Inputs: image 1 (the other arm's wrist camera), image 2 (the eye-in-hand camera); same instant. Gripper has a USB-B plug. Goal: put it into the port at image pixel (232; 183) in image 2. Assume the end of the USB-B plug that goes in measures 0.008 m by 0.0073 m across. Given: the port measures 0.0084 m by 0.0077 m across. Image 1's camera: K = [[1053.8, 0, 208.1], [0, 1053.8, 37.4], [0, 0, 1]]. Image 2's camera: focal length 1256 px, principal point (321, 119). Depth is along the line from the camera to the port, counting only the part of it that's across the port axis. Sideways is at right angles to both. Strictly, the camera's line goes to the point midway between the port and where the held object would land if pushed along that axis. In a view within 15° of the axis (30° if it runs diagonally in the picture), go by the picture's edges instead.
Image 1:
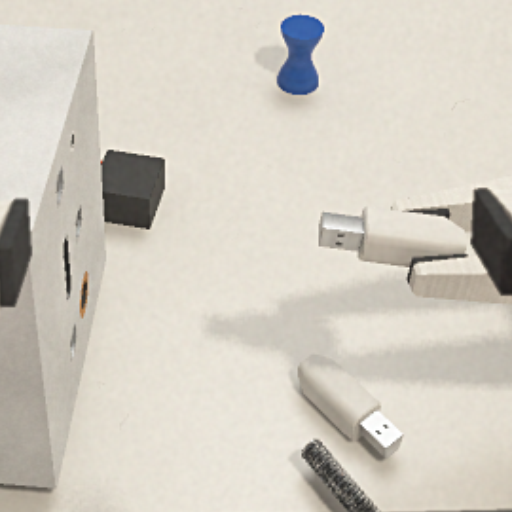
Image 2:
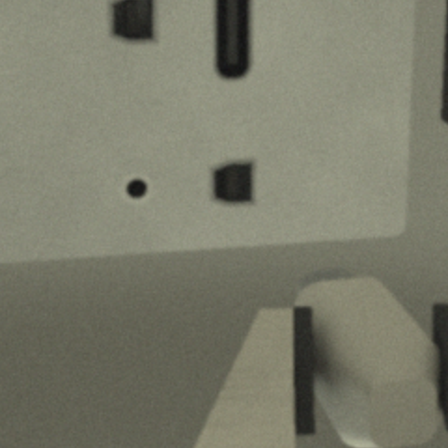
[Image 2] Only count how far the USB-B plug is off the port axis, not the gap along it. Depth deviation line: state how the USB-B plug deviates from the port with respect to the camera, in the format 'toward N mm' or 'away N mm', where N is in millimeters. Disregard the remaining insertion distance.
toward 7.6 mm

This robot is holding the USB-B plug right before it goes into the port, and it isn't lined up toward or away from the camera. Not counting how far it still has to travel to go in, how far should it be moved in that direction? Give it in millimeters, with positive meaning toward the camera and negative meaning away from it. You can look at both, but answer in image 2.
-7.6 mm

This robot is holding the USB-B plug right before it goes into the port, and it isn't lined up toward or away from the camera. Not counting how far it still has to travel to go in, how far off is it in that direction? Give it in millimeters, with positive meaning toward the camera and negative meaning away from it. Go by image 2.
+7.6 mm

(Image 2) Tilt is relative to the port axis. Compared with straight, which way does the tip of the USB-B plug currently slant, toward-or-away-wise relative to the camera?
Away from the camera

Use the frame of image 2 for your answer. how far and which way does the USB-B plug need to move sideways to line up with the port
4.5 mm left

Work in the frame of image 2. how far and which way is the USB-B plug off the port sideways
4.5 mm right

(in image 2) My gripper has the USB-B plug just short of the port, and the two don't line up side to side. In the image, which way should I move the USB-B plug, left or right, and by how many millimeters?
Left, 4.5 mm
